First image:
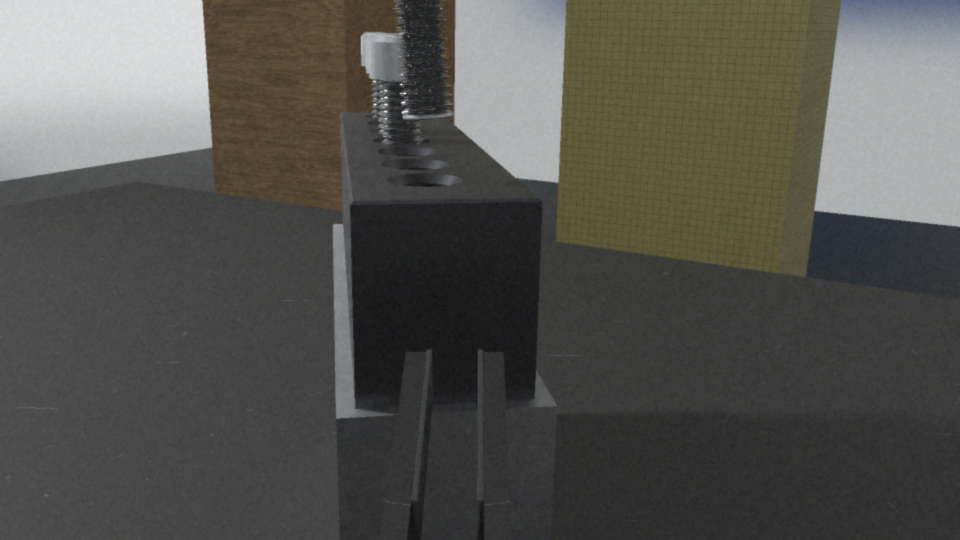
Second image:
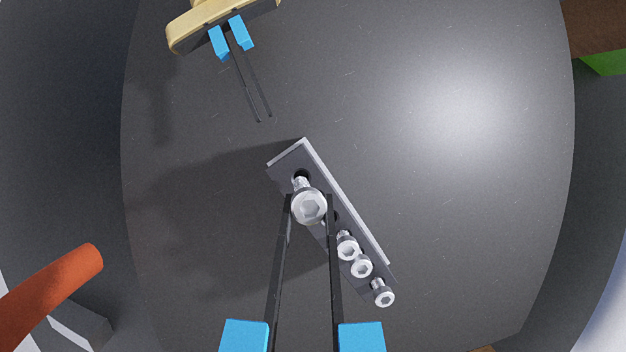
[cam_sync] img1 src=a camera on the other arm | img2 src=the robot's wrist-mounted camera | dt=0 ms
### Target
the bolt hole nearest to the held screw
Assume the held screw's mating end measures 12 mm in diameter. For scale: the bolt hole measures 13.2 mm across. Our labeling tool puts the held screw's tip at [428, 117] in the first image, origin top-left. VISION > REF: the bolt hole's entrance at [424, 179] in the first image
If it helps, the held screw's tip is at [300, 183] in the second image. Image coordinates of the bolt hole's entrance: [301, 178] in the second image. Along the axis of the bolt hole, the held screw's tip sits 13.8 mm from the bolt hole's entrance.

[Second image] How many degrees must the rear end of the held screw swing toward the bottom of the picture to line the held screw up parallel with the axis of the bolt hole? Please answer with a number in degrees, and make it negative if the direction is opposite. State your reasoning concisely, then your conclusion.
Tip at [300, 183]
50 mm back along its center line: [305, 198]
If it were straight, that would be at [298, 199]
The difference has a component of 0.8 px toward the top of the picture
At about 1.63 px/mm, that's 0.8 / 1.63 = 0.5 mm
Its rear end leans asin(0.5 / 50) = 1° that way, so its tip points toward the bottom of the picture
=> 1

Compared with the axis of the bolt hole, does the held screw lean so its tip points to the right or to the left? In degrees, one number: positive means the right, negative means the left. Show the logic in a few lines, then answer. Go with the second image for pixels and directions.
Tip at [300, 183]
50 mm back along its center line: [305, 198]
If it were straight, that would be at [298, 199]
The difference has a component of 7.5 px to the right
At about 1.69 px/mm, that's 7.5 / 1.69 = 4.4 mm
Its rear end leans asin(4.4 / 50) = 5° that way, so its tip points to the left
=> -5

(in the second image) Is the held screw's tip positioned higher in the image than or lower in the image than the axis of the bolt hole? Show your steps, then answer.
Tip at [300, 183], bolt hole at [301, 178]
Gap along the axis ≈ 13.8 mm
Pushed straight in, it lands at [301, 180]
Its miss has a component of 2.1 px toward the bottom of the picture
Scale that way ≈ 1.17 px/mm
Offset = 2.1 / 1.17 = 1.8 mm
=> lower
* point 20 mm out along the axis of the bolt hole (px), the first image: [424, 90]
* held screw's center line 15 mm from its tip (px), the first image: [422, 49]
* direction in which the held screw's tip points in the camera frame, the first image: [0.07, 0.97, 0.25]
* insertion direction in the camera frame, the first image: [-0.02, 0.96, 0.28]
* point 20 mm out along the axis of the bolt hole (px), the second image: [300, 182]
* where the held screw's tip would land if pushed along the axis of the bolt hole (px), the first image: [428, 178]

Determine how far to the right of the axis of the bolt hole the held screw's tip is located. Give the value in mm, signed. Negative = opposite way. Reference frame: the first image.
0.9

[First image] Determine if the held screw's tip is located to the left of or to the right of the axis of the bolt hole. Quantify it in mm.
0.9 mm right
